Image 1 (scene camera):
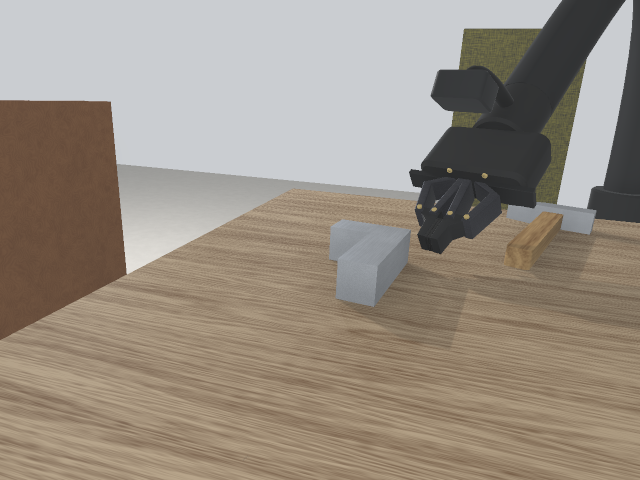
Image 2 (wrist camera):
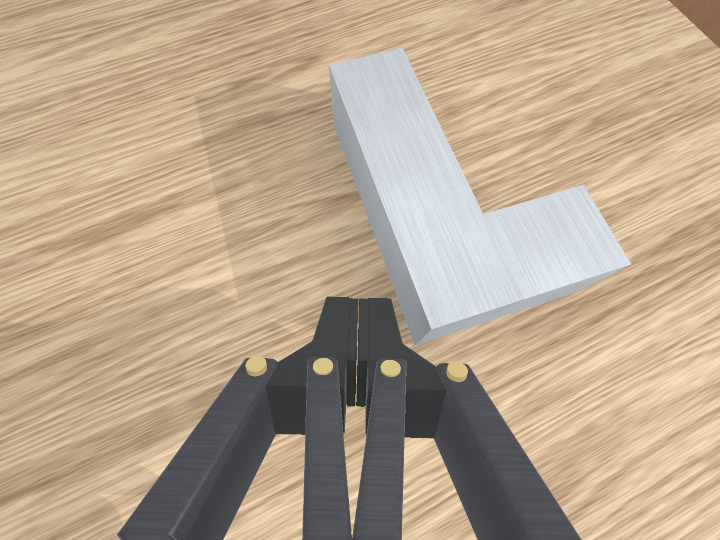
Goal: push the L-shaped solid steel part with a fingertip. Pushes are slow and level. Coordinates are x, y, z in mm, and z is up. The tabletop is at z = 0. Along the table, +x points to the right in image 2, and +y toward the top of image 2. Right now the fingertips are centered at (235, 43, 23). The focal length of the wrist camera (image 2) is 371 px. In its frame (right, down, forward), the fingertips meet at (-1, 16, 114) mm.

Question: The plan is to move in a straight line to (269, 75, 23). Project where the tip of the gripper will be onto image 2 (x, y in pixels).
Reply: (458, 229)

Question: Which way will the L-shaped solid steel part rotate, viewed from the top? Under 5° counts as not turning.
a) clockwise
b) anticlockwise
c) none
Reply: b

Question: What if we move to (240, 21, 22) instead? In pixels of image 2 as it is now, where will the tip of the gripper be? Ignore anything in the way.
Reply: (374, 398)

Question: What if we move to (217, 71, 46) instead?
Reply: (292, 205)

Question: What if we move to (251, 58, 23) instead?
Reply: (407, 275)

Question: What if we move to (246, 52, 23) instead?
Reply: (392, 295)
